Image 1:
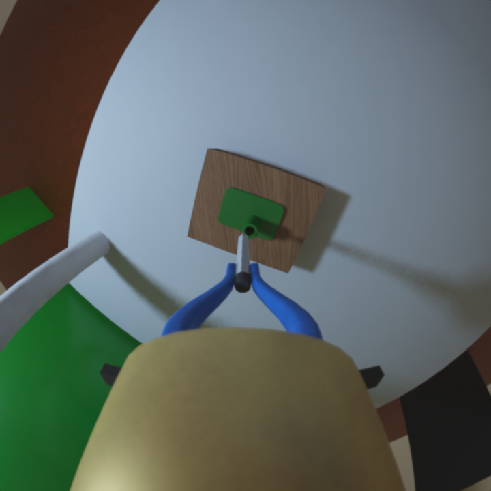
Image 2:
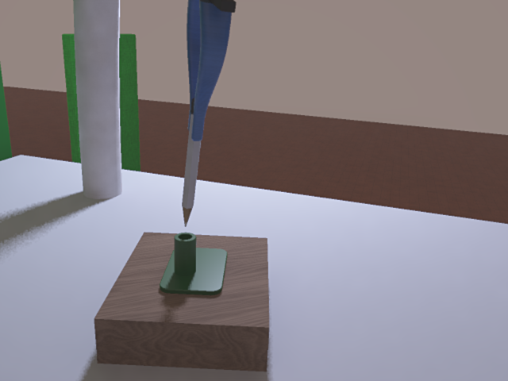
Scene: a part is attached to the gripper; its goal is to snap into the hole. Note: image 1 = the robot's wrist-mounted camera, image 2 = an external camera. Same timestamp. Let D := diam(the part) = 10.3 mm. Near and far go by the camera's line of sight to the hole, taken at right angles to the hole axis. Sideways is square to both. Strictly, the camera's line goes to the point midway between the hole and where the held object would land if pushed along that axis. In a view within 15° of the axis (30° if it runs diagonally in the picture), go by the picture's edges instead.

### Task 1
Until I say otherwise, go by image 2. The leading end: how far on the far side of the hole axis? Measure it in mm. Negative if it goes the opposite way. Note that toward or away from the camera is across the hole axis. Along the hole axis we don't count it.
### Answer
5.5

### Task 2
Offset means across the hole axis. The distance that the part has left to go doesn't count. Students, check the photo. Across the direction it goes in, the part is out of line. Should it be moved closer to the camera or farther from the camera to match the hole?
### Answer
Closer

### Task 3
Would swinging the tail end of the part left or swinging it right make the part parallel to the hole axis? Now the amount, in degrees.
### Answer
Left, 5 degrees

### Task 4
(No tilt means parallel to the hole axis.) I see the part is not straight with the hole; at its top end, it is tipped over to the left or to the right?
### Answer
It is tipped to the right.

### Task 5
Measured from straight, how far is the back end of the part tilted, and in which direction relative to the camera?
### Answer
10°, toward the camera

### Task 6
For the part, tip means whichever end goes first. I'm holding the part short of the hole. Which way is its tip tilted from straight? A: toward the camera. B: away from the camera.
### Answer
B

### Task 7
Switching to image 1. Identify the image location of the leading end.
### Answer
[243, 232]

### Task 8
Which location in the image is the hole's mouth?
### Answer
[249, 231]

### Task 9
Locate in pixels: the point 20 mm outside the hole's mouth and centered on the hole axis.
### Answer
[246, 238]

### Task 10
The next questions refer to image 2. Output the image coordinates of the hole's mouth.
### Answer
[185, 236]

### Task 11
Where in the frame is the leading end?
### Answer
[185, 226]

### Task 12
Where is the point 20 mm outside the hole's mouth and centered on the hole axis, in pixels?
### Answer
[185, 213]

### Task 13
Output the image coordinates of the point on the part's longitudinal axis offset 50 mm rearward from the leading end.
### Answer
[191, 172]

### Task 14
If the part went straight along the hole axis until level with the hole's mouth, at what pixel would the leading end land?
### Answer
[185, 233]

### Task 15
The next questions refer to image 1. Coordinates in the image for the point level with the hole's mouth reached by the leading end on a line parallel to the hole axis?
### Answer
[244, 230]
